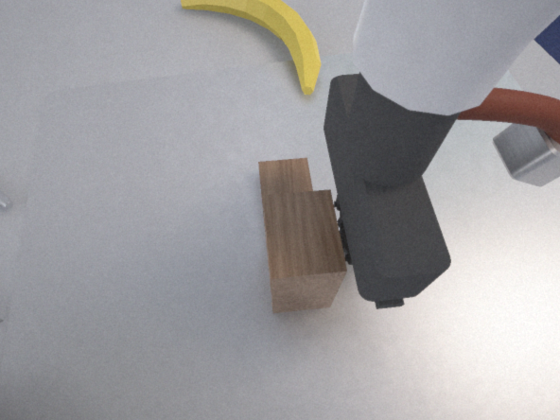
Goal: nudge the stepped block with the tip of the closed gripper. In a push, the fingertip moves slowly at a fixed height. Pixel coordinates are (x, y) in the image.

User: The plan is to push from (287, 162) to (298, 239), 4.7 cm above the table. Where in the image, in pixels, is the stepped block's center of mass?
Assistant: (296, 242)

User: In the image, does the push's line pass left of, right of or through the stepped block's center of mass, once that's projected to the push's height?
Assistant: Through it

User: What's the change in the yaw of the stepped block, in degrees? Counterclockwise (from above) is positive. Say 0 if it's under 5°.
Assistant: 0
